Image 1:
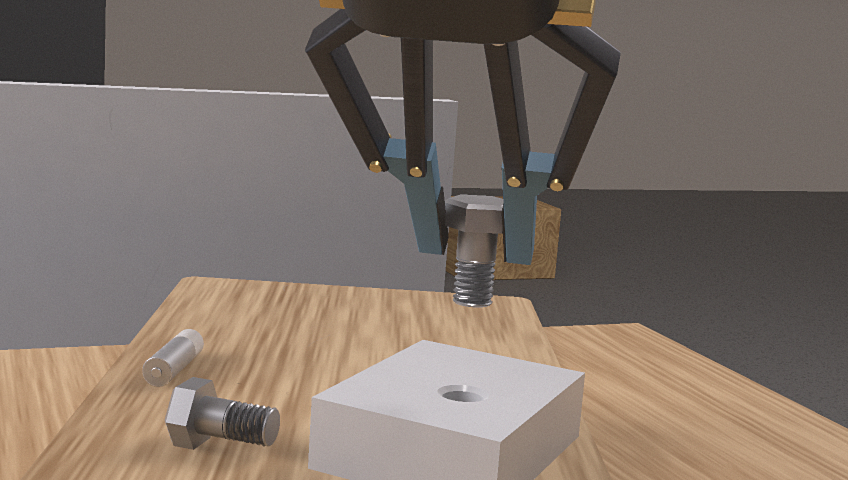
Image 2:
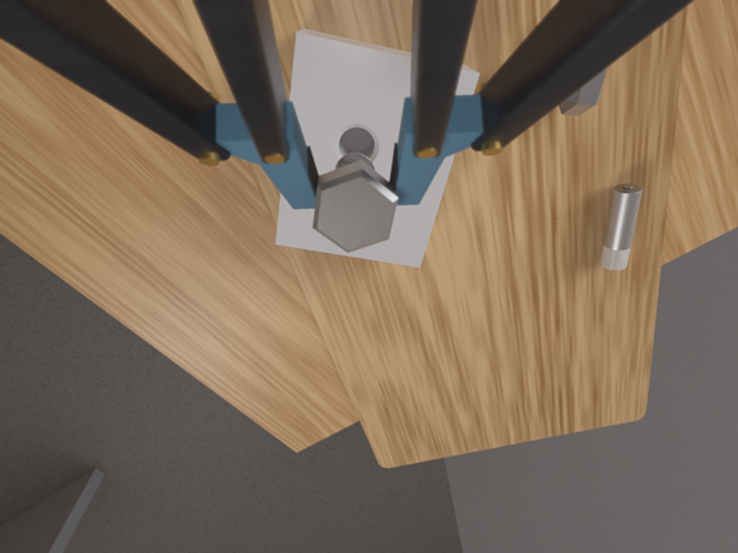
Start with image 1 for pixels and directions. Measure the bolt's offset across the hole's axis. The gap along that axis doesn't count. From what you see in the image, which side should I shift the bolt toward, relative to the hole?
The left
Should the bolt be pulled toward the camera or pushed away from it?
pushed
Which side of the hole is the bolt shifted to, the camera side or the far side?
The camera side, 1.2 mm.
